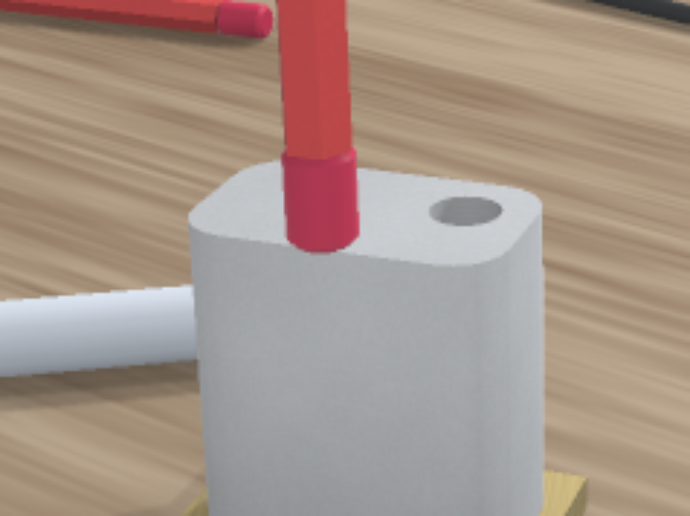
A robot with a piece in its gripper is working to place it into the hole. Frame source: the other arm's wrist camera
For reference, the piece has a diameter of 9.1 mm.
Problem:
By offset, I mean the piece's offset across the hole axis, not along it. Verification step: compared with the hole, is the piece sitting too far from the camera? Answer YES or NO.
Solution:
NO

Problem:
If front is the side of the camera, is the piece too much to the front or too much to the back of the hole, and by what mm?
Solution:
Too much to the front, 31.5 mm.

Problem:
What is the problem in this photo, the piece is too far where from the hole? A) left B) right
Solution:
A
